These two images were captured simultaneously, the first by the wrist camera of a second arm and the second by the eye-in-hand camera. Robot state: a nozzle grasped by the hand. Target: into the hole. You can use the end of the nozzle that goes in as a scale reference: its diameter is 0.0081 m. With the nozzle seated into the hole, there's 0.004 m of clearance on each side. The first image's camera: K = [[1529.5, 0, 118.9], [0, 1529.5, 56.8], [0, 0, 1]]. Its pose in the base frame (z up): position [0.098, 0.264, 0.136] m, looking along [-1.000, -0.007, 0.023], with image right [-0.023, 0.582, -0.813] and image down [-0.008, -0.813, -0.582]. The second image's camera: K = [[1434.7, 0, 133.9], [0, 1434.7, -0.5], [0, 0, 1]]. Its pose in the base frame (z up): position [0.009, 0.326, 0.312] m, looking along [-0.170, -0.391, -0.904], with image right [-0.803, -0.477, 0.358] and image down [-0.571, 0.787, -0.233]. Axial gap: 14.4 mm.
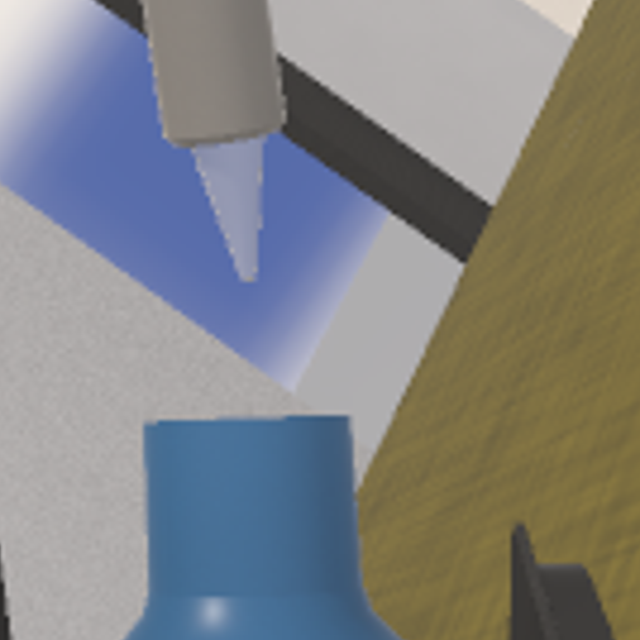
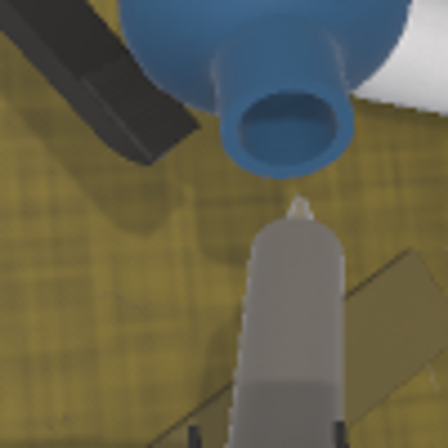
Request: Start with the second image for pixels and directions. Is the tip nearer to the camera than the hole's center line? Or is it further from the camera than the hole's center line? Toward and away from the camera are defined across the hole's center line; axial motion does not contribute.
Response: Further

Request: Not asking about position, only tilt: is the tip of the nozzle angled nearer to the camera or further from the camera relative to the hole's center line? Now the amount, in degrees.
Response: Further, 17°

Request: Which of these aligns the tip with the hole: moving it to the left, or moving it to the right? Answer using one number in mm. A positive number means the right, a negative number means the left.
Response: 0.0

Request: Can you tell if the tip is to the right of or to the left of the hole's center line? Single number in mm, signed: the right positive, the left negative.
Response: 0.0

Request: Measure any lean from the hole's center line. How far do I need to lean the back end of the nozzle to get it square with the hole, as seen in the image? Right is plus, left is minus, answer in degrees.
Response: 7°
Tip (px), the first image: [248, 279]
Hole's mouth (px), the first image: [246, 418]
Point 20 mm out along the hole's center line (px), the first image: [236, 226]
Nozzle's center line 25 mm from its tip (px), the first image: [212, 49]
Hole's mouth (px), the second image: [287, 129]
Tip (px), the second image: [300, 200]
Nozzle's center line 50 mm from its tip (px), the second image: [287, 402]
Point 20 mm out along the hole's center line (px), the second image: [303, 219]
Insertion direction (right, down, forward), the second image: [-0.03, -0.60, 0.80]
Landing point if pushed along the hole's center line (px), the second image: [289, 136]
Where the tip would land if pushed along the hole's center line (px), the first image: [256, 418]

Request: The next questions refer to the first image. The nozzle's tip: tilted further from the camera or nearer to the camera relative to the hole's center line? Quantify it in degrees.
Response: Further, 17°

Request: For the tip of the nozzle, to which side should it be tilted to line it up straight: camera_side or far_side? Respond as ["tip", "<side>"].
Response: ["tip", "camera_side"]

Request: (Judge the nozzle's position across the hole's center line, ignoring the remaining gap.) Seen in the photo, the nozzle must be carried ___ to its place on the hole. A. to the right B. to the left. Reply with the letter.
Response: B

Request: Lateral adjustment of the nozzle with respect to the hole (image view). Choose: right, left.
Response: Left

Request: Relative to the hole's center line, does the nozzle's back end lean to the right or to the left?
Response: Left

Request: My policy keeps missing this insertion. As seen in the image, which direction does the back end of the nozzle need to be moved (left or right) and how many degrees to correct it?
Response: Right, 6 degrees
